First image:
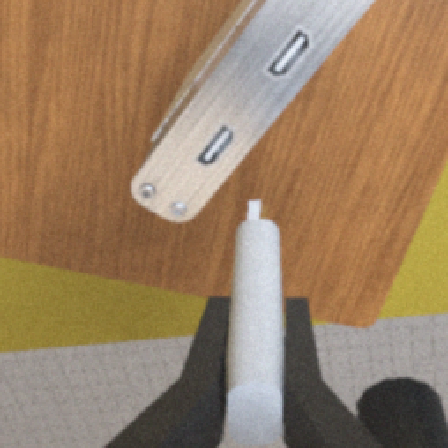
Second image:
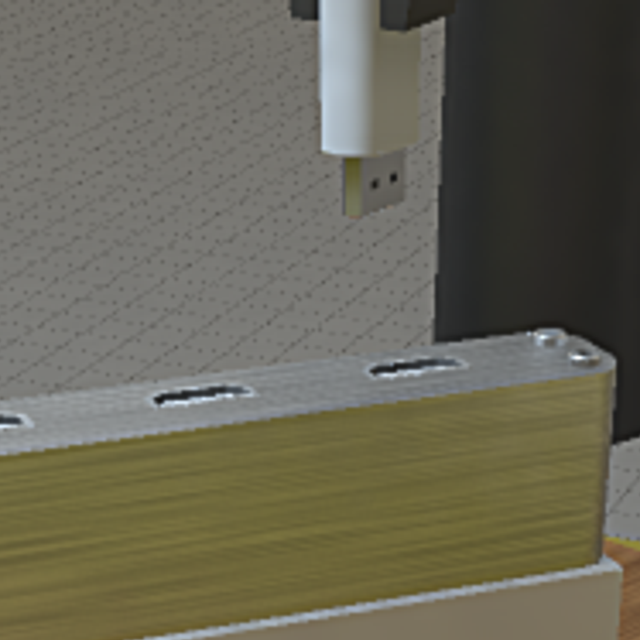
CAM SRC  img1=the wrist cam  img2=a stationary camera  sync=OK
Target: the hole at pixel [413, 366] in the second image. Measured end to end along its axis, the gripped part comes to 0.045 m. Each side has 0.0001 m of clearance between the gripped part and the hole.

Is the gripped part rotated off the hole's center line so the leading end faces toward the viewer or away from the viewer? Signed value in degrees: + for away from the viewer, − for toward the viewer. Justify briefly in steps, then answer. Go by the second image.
If it were straight, the gripped part would be seen about 75° from end-on
It's seen about 79° from end-on
Its rear end leans 79 - 75 = 4° away from the viewer, so its leading end points toward the viewer
=> -4
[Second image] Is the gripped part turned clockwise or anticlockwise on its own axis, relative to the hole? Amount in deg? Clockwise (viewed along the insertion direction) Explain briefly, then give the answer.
Across its leading end, its midline runs from (357, 207) to (383, 209)
Matched to the hole, that would run from (364, 205) to (376, 211)
So it's rolled about 37° anticlockwise
=> anticlockwise, 37 degrees
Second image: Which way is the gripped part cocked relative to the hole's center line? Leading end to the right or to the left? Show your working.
Leading end at (370, 208)
20 mm back along its center line: (370, 72)
If it were straight, that would be at (374, 74)
The difference has a component of 3.8 px to the left
At about 6.78 px/mm, that's 3.8 / 6.78 = 0.6 mm
Its rear end leans asin(0.6 / 20) = 2° that way, so its leading end points to the right
=> right
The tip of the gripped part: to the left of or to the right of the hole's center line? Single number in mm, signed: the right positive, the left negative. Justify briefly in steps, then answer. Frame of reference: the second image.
Leading end at (370, 208), hole at (413, 366)
Gap along the axis ≈ 19.7 mm
Pushed straight in, it lands at (366, 335)
Its miss has a component of 47.4 px to the left
Scale that way ≈ 6.6 px/mm
Offset = 47.4 / 6.6 = 7.2 mm
=> -7.2
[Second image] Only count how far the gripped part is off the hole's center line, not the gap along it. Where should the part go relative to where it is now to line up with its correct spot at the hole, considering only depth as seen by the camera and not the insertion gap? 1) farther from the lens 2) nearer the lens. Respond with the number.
2
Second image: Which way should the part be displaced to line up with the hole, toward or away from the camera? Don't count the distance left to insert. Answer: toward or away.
toward
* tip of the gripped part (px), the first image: (258, 222)
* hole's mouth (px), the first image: (216, 146)
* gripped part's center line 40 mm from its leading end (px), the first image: (255, 385)
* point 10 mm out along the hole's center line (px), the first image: (210, 166)
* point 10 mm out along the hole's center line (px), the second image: (415, 301)
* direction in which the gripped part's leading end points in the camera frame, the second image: [0.02, 0.92, 0.40]
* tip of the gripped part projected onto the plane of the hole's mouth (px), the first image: (263, 176)
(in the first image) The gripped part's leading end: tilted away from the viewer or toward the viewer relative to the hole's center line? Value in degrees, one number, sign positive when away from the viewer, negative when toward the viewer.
-2
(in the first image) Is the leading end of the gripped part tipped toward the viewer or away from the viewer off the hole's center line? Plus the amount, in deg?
toward, 2 degrees
